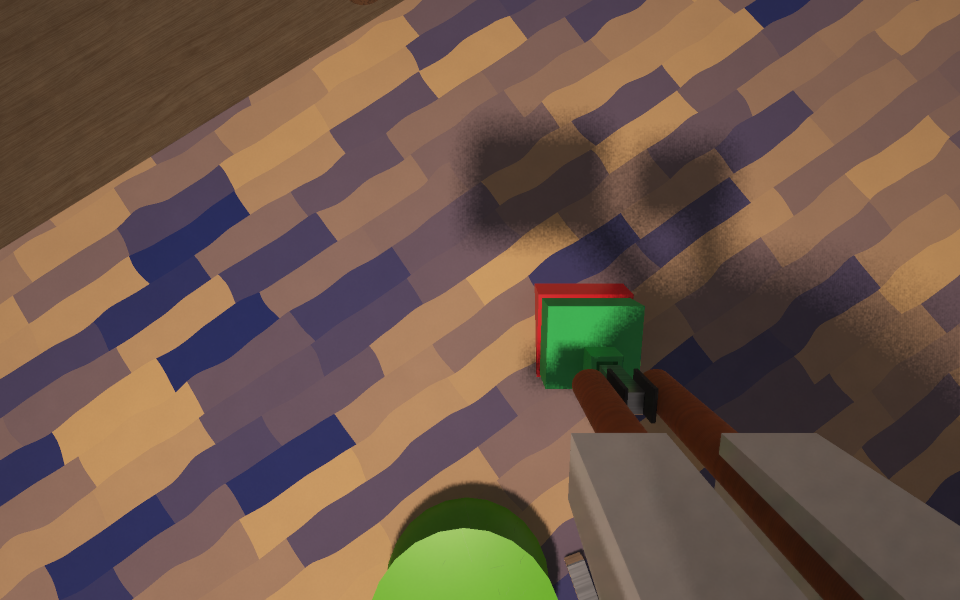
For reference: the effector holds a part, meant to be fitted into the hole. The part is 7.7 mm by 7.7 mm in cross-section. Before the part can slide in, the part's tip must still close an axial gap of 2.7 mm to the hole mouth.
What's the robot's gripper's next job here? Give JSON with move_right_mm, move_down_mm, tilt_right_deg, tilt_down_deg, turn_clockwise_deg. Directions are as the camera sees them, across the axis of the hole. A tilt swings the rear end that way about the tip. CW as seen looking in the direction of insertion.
{"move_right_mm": 0.1, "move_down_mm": 0.1, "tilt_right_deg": 0, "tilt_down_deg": 0, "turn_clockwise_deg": 0}
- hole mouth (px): (606, 371)
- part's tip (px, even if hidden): (608, 373)
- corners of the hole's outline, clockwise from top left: (596, 361), (617, 361), (616, 381), (595, 381)
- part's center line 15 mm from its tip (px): (621, 390)
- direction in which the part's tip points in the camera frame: [0.00, -0.20, 0.98]
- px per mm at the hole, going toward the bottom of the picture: 2.4
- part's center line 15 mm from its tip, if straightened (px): (621, 389)
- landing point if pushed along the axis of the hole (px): (606, 371)
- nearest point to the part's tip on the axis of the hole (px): (608, 374)
